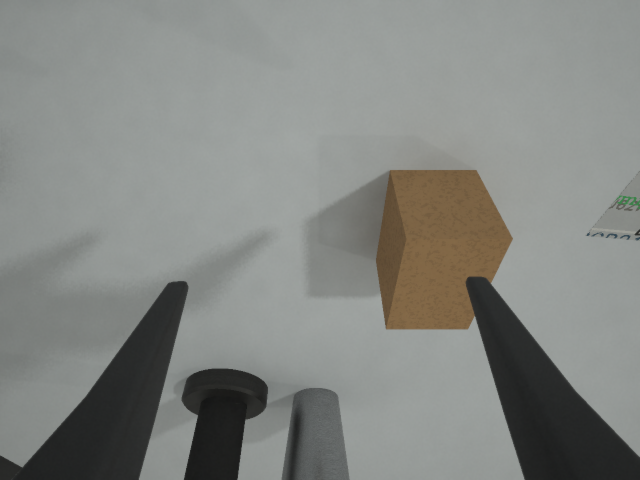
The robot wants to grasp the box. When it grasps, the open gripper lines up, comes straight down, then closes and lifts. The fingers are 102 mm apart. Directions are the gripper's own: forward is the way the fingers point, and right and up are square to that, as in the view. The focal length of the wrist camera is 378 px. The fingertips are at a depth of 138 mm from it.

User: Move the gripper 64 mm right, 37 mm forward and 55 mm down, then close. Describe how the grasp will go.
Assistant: The fingers miss it, and close on air.
